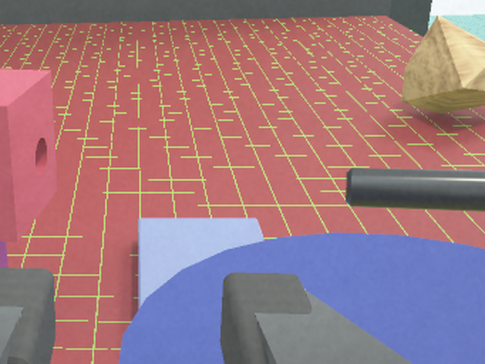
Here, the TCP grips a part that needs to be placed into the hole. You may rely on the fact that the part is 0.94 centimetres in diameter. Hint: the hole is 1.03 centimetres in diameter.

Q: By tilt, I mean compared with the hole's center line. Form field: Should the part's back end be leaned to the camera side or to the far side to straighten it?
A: The back end should be leaned 4.3° to the far side.
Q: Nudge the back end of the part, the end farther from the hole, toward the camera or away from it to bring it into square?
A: Away from it
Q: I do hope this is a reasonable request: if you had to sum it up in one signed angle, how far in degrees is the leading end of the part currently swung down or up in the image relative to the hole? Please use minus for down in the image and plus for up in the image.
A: -2.8°
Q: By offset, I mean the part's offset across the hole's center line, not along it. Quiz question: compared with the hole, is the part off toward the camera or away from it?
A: Toward it
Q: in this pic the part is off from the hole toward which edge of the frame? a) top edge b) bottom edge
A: b
